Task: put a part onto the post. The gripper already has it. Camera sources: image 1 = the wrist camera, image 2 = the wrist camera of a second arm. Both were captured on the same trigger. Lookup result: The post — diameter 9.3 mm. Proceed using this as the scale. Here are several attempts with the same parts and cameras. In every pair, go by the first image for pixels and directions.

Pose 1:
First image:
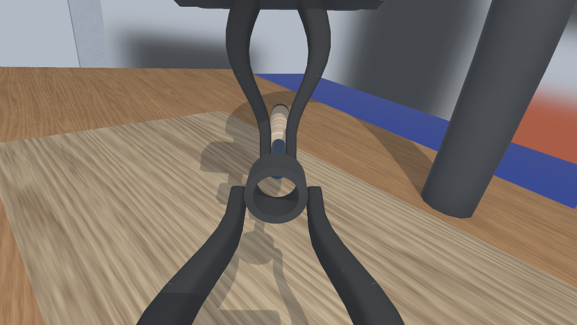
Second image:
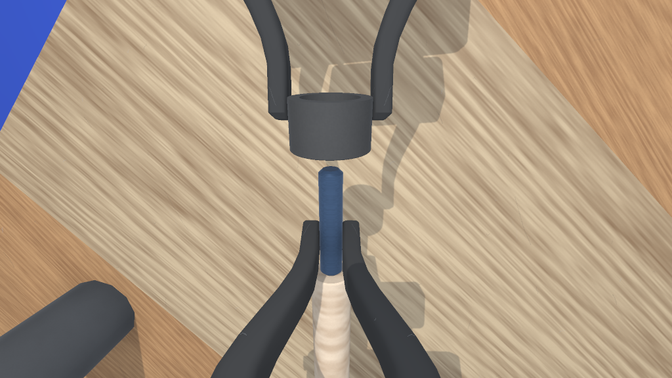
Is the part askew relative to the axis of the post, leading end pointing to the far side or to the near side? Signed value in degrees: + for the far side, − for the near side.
0
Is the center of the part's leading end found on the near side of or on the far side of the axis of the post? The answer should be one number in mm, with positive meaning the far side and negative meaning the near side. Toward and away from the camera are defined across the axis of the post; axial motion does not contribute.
0.0
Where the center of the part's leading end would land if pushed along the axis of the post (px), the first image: (277, 172)
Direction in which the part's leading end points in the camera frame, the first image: [-0.01, -0.39, 0.92]

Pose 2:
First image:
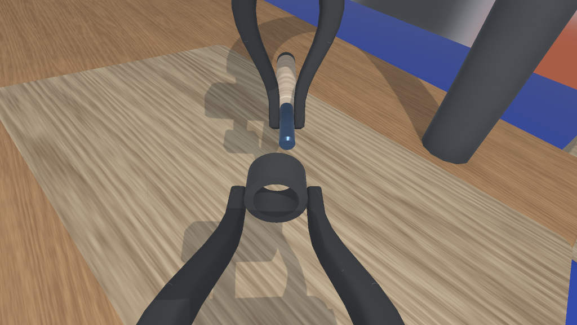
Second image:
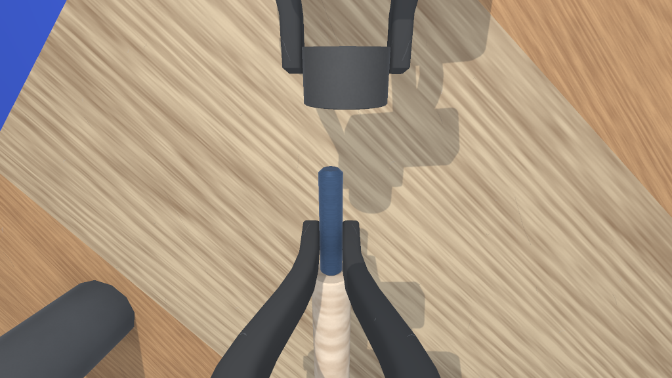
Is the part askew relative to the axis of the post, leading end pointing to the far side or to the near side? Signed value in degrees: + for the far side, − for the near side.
0
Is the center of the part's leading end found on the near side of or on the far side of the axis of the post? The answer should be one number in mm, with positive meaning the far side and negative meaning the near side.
3.1
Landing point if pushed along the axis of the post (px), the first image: (277, 149)
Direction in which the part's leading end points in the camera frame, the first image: [-0.01, -0.61, 0.79]

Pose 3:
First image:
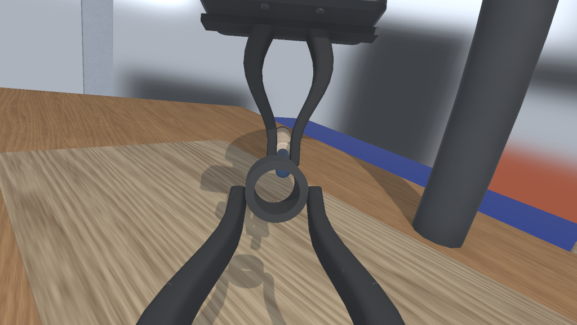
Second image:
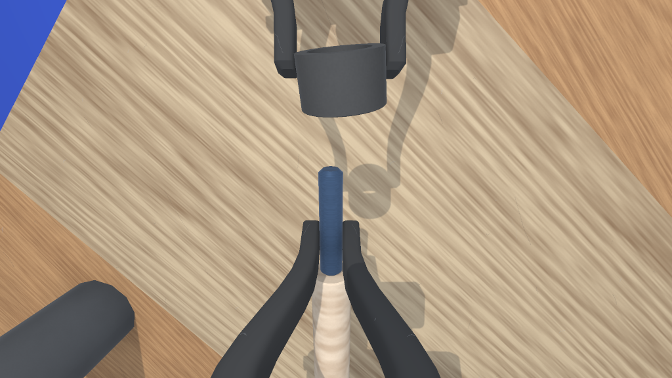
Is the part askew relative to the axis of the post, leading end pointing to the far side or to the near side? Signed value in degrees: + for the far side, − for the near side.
5
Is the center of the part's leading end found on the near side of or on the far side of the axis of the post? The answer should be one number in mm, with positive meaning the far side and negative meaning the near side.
-0.2
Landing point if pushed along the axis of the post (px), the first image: (275, 170)
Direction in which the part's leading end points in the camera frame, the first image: [-0.12, -0.17, 0.98]

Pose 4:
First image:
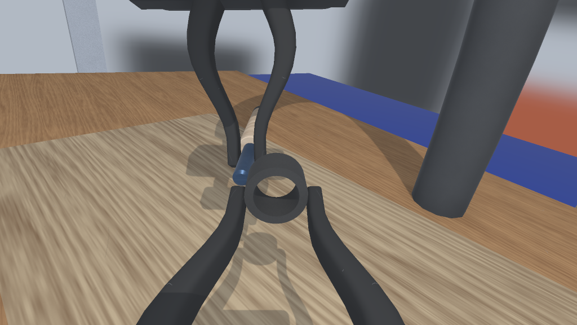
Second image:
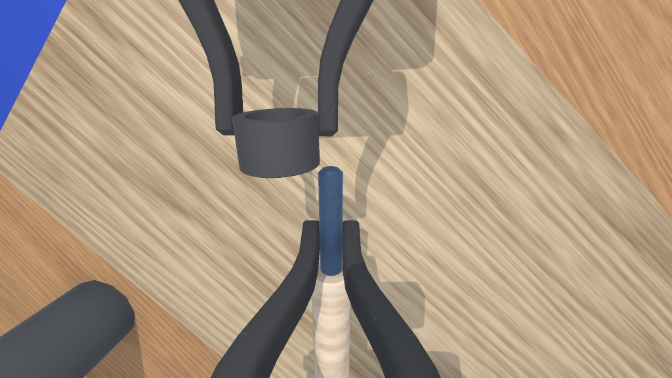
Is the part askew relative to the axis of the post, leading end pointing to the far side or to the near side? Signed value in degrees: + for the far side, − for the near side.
0
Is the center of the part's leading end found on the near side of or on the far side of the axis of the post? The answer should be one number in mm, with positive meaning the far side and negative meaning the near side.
-4.5
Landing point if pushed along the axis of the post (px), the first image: (276, 177)
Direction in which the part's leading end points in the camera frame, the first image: [-0.04, -0.39, 0.92]
